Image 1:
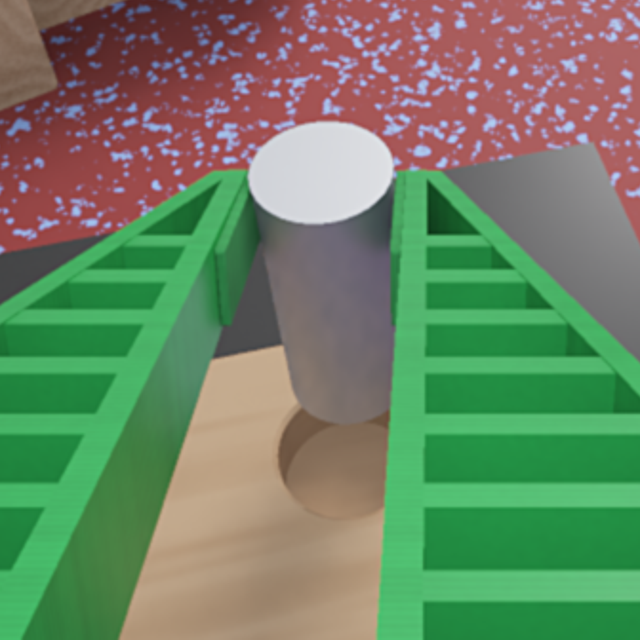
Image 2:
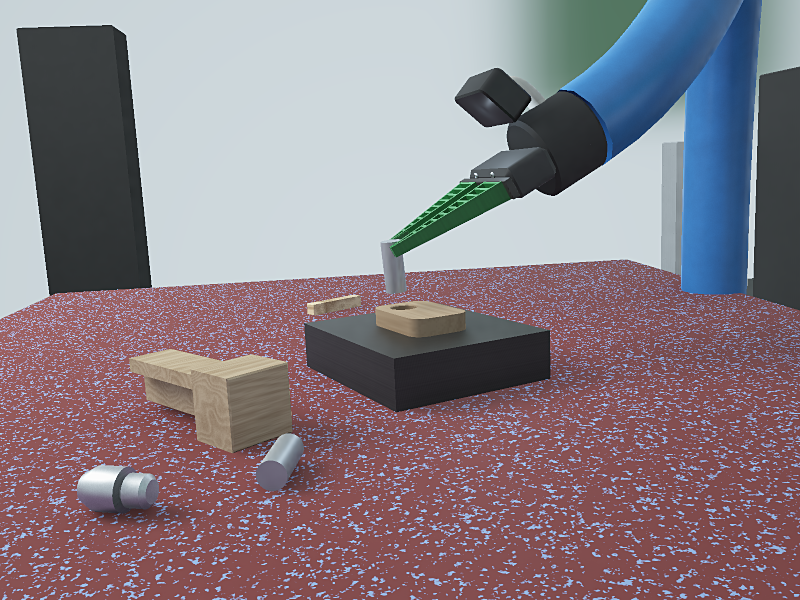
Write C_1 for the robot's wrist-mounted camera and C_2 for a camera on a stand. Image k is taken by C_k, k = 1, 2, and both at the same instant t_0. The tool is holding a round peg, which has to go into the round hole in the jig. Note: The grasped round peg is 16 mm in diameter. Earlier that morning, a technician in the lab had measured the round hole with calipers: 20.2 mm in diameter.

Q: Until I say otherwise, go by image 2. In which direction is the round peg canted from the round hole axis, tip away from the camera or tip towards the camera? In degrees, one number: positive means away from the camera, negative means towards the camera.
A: 2
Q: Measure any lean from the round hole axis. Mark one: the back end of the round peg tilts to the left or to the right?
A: left
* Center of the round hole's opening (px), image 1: (348, 448)
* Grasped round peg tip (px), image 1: (349, 373)
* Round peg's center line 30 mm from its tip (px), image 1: (328, 225)
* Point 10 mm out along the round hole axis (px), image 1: (342, 414)
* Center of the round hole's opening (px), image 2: (403, 307)
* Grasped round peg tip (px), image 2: (396, 291)
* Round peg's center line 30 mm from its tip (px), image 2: (392, 252)
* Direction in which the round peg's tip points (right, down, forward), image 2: [0.11, 0.97, 0.20]
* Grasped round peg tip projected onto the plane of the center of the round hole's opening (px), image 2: (397, 307)
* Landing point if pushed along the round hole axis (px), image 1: (355, 418)
